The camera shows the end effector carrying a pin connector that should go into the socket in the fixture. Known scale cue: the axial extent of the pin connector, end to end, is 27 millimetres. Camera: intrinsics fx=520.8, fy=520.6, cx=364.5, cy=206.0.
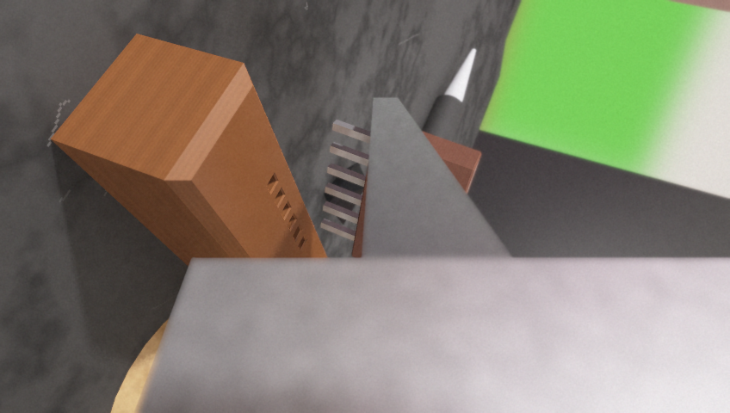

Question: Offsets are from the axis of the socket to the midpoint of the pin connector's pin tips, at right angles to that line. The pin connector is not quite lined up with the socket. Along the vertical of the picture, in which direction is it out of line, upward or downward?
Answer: Upward
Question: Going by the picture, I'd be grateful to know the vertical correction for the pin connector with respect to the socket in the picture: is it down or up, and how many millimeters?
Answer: Down, 9.8 mm
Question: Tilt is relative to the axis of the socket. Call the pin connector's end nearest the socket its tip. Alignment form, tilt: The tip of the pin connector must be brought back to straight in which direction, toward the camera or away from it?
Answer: The tip must be brought back 4° away from the camera.
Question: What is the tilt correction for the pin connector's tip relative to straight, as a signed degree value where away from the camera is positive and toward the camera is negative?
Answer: +4°
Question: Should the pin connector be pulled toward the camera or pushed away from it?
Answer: pulled
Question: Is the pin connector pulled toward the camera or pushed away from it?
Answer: pushed
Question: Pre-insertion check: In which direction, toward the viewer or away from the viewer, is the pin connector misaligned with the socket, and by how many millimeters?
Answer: Away from the viewer, 3.6 mm
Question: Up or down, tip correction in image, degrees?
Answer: Down 3°
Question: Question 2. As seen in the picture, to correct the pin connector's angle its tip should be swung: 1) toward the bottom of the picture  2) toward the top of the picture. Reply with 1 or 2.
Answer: 1
